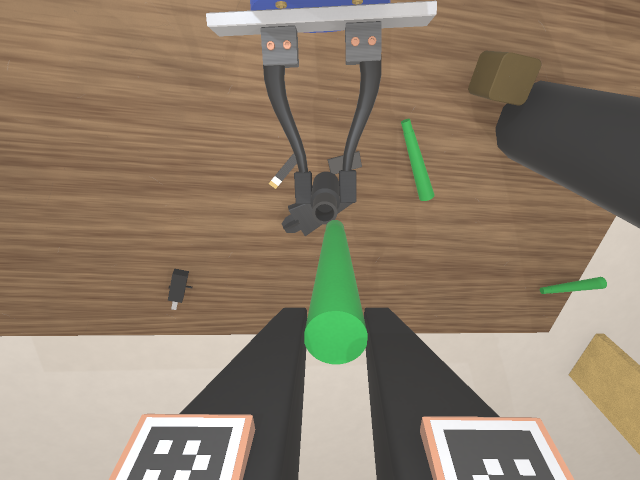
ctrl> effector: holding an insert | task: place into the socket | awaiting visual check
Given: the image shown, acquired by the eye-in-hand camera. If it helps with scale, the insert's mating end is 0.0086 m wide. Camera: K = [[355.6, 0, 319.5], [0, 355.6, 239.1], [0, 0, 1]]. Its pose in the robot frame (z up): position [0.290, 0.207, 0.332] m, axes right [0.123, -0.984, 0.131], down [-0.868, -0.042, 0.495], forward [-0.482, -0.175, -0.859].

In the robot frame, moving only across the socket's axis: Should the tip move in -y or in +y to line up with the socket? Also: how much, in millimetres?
5.4 mm +y
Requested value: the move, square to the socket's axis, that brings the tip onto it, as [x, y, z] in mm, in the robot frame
[4.1, 5.4, -0.9]
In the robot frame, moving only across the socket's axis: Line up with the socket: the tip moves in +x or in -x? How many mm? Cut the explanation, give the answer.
4.1 mm +x
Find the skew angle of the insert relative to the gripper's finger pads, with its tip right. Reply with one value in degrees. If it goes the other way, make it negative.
0
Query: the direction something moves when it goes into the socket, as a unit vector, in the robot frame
[0.00, -0.16, -0.99]
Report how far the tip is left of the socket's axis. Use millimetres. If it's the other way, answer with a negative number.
-4.9
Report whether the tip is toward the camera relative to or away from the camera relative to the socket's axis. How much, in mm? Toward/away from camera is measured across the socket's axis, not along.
4.7 mm away
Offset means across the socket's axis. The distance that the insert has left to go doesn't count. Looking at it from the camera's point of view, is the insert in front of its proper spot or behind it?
behind
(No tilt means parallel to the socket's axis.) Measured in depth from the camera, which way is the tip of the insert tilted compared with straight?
Away from the camera
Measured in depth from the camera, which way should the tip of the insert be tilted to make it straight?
Toward the camera
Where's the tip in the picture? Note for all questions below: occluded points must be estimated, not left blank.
(334, 228)
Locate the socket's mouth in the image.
(324, 213)
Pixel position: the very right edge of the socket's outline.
(334, 213)
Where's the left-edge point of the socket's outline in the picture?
(315, 213)
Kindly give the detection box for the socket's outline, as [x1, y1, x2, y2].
[315, 204, 333, 221]
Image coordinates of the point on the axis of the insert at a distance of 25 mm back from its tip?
(335, 248)
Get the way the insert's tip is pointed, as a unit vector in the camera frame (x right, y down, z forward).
[0.04, -0.35, 0.93]
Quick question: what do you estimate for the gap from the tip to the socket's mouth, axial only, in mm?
6.5
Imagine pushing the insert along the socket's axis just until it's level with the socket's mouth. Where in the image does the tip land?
(334, 222)
